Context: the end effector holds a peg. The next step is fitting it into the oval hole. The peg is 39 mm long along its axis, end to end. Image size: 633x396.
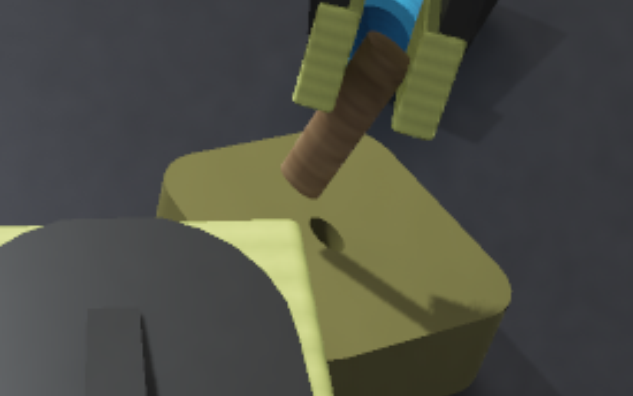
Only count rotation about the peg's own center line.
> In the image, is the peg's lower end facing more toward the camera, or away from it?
away

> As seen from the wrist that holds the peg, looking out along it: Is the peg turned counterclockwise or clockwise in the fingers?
clockwise

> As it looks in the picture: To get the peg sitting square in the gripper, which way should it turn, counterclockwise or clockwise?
counterclockwise

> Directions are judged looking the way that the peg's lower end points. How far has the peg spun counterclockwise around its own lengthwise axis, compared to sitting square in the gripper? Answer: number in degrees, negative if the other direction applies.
-27

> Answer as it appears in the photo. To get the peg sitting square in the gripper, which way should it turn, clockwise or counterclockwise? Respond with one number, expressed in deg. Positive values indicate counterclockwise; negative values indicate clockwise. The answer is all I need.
27
